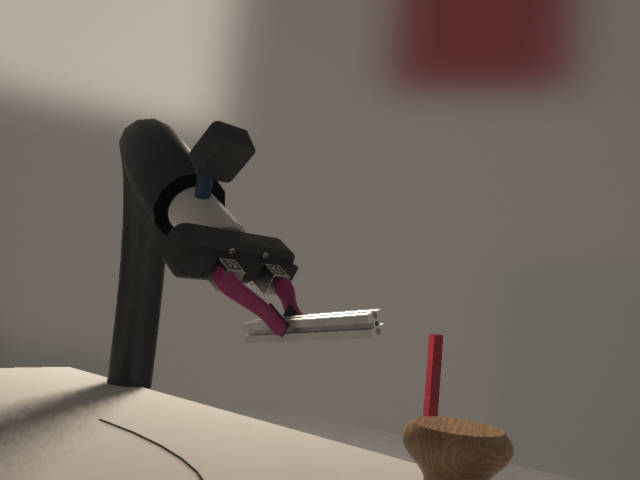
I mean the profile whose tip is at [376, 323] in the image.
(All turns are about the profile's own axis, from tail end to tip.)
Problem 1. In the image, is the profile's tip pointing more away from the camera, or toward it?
Toward
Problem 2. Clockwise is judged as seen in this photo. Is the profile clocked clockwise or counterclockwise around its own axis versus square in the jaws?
Counterclockwise
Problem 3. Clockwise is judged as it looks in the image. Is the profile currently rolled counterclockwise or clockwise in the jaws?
Counterclockwise
